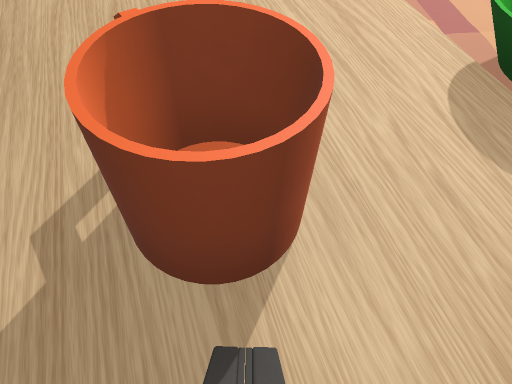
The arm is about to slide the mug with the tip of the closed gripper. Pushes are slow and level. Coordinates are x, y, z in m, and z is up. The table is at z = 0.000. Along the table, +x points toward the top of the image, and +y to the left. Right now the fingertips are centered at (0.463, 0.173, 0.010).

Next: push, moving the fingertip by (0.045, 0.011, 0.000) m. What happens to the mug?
It slides along with almost no turn.

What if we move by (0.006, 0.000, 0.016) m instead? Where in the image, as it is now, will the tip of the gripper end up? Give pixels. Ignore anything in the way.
(245, 329)
